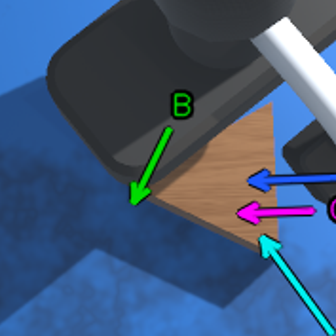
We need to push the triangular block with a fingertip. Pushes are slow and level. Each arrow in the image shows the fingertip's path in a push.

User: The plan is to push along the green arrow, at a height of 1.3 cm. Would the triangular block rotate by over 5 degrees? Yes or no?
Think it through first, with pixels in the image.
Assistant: The push goes from [168, 130] to [134, 201].
In the image, it goes mostly down.
The center of mass is at [226, 184].
The push's line passes left of the center of mass.
Pushing down, left of the center of mass, turns it counterclockwise.
Answer: Yes
